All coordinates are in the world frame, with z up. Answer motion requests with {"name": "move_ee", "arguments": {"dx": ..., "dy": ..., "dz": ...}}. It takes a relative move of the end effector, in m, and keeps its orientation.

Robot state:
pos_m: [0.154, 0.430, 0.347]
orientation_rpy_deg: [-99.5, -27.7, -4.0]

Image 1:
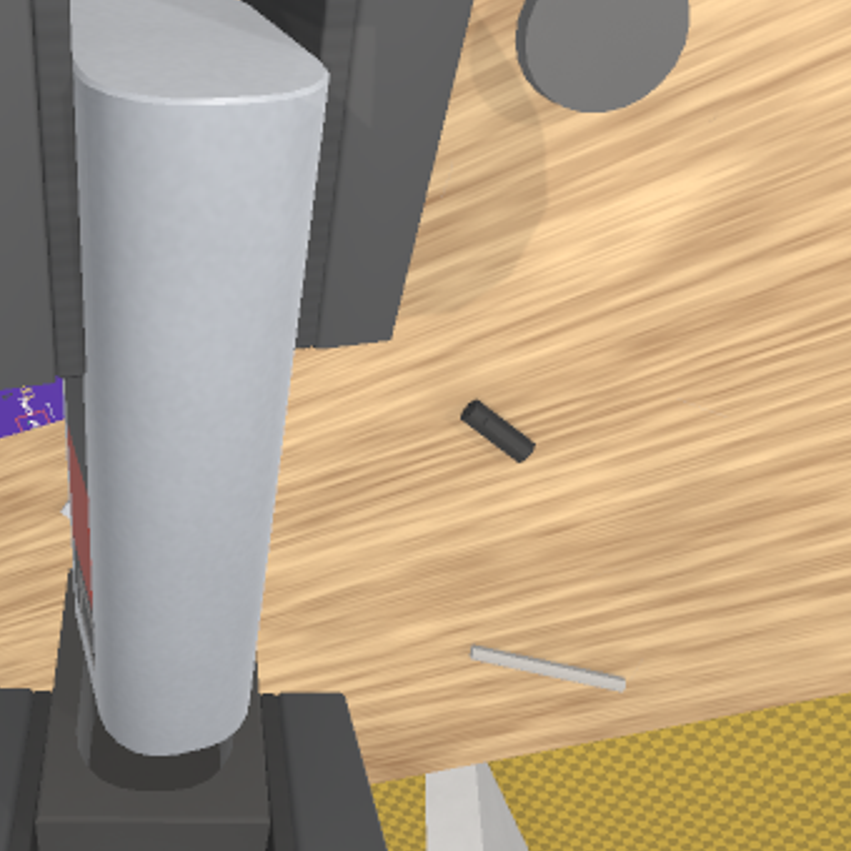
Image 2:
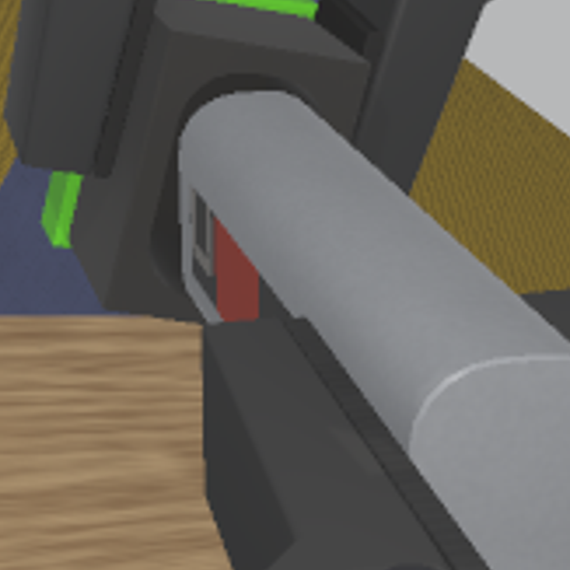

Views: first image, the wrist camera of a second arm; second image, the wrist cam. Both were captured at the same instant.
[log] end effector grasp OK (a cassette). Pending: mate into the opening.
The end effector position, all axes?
[0.154, 0.430, 0.347]

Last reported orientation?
[-99.5, -27.7, -4.0]
